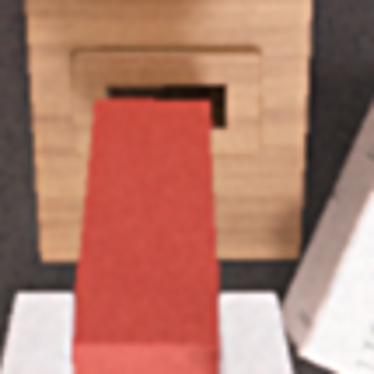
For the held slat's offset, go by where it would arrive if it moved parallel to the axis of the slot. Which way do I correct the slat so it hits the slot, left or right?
right
